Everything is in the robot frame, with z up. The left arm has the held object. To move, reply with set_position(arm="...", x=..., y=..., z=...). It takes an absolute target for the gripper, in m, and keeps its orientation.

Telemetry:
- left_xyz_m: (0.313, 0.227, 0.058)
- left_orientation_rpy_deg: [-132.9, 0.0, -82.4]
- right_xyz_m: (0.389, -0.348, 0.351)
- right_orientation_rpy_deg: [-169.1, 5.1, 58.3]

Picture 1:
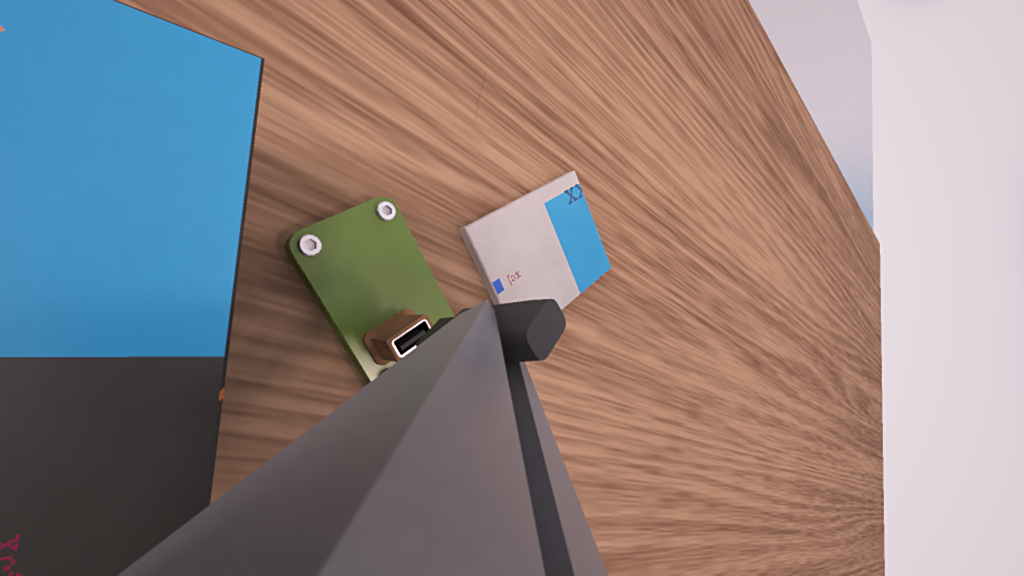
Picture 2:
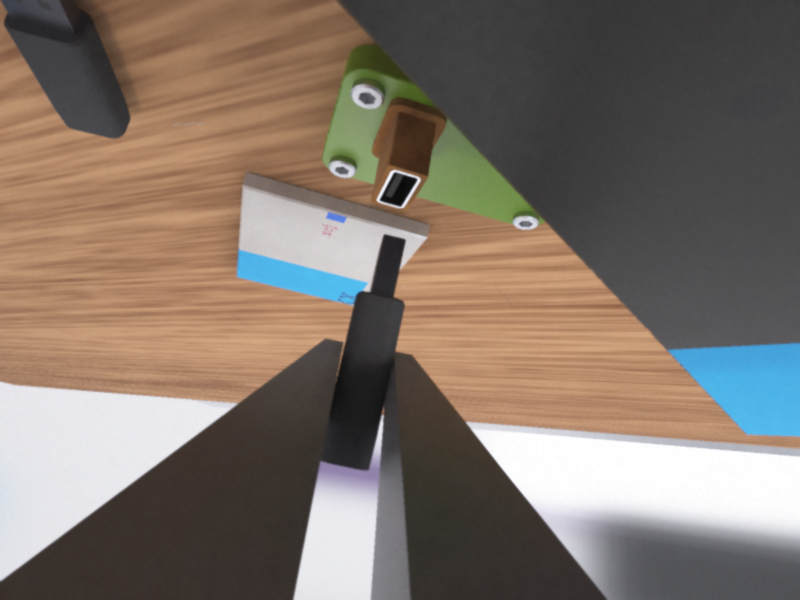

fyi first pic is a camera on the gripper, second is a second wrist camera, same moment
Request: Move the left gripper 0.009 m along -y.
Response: set_position(arm="left", x=0.313, y=0.218, z=0.058)

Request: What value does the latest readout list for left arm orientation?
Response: [-132.9, 0.0, -82.4]

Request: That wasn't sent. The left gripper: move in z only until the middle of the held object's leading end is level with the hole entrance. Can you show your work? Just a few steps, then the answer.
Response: Now at (0.313, 0.227, 0.058)
Move by (0.000, 0.000, -0.013)
x: 0.313 + 0.000 = 0.313
y: 0.227 + 0.000 = 0.227
z: 0.058 - 0.013 = 0.045
So: set_position(arm="left", x=0.313, y=0.227, z=0.045)
